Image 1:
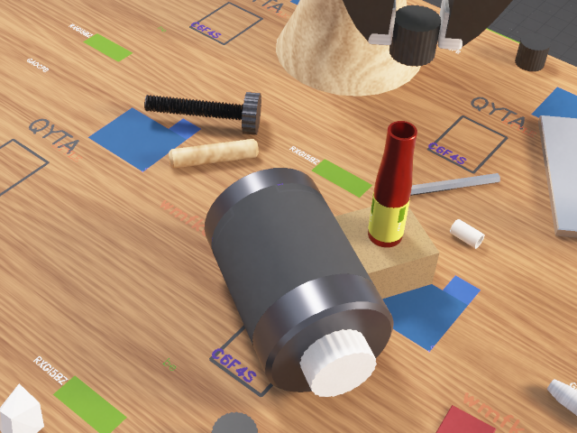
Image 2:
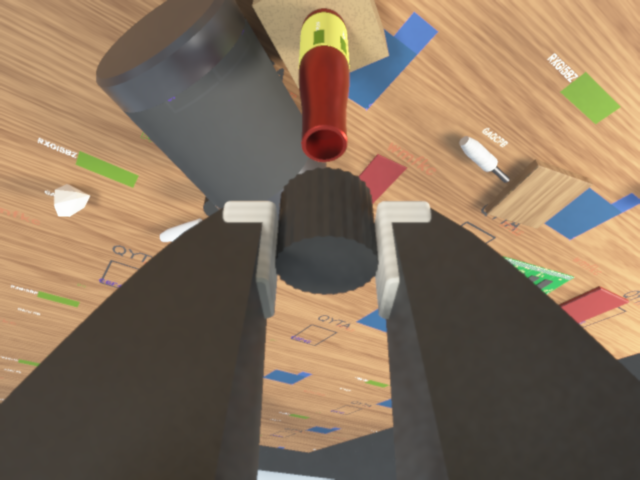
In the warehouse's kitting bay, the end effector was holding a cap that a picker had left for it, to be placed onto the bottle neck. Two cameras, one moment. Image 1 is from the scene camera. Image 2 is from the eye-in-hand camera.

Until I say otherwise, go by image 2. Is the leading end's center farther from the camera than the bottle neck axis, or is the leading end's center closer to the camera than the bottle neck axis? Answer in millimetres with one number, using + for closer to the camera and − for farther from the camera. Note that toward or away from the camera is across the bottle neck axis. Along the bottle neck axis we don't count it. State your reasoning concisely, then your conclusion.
Image 2: leading end at x=325, y=201, bottle neck at x=324, y=145
Image 1: leading end at x=411, y=52, bottle neck at x=402, y=130
Let g be the gap along the axis, d the offset away from image 2's camera, and s the offset to the right in image 2
s ≈ 0.3 mm
In image 2 it looks 11.3 mm out along the axis: 0.63 g + 0.78 d = 11.3
In image 1 it looks 31.5 mm out along the axis: 0.76 g - 0.64 d + 0.1 s = 31.5
Solving: g = 31.9 mm, d = -11.3 mm
Final answer: 11.3
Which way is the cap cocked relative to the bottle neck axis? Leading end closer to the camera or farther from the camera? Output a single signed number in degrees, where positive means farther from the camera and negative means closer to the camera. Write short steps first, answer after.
Leading end at x=325, y=201
10 mm back along its center line: x=326, y=240
If it were straight, that would be at x=326, y=240
The difference has a component of 0.0 px closer to the camera
At about 3.26 px/mm, that's 0.0 / 3.26 = 0.0 mm
Its back end leans asin(0.0 / 10) = 0° that way
Final answer: 0
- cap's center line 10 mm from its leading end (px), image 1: x=415, y=31
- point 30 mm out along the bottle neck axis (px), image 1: x=412, y=73
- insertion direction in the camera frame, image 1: [-0.03, 0.69, 0.73]
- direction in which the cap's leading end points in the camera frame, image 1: [-0.03, 0.69, 0.73]
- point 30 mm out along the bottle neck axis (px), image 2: x=324, y=229
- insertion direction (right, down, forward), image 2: [0.01, -0.78, 0.62]
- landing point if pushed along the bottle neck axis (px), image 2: x=325, y=109
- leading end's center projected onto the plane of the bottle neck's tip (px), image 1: x=402, y=113
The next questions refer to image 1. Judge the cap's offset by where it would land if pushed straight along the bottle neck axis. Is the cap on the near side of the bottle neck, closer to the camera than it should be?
No
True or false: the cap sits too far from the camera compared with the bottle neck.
True
